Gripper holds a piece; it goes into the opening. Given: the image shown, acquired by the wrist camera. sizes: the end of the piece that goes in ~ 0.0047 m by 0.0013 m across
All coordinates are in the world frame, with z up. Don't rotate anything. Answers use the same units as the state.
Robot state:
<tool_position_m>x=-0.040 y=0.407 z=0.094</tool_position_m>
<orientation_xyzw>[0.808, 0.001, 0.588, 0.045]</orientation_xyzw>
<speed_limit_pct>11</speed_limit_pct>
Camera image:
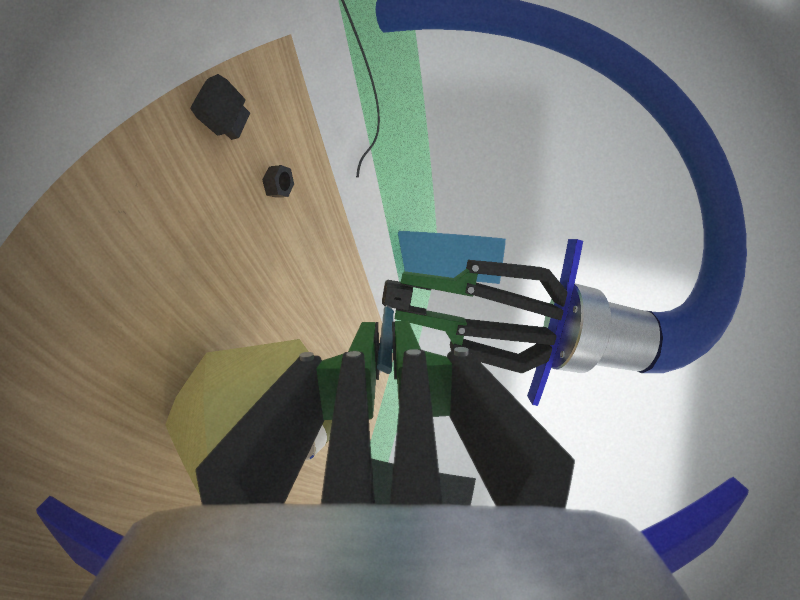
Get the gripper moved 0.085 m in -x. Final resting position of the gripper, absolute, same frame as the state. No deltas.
x=-0.125 y=0.407 z=0.094
